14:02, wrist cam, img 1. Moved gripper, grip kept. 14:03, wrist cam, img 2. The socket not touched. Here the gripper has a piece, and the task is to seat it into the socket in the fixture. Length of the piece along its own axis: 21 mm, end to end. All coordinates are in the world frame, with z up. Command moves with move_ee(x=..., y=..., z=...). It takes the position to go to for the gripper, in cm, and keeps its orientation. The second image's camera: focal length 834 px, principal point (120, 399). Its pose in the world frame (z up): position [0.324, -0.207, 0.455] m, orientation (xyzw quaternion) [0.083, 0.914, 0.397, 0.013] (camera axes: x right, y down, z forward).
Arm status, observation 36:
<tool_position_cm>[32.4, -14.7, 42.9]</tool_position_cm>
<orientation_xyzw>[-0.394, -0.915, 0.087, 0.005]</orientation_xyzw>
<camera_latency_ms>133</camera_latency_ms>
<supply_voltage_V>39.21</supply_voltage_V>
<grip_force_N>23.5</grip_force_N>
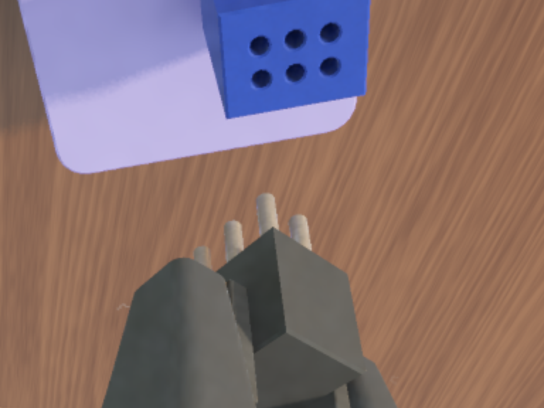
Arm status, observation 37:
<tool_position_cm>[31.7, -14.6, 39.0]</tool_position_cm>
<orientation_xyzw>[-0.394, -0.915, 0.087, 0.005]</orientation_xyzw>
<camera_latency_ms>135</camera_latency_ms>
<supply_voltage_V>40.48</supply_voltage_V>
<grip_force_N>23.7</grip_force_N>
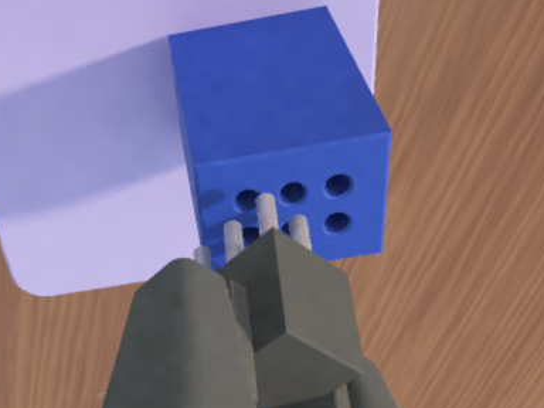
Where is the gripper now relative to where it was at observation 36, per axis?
[-0.7, 0.1, -3.9]

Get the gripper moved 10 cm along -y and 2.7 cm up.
move_ee(x=31.7, y=-24.6, z=41.7)

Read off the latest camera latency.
135 ms

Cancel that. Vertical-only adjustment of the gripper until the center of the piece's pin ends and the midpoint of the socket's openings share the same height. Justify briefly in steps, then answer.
Now at [31.7, -14.6, 39.0]
Move by [0.0, 0.0, -0.3]
x: 31.7 + 0.0 = 31.7
y: -14.6 + 0.0 = -14.6
z: 39.0 - 0.3 = 38.7
Final answer: move_ee(x=31.7, y=-14.6, z=38.7)
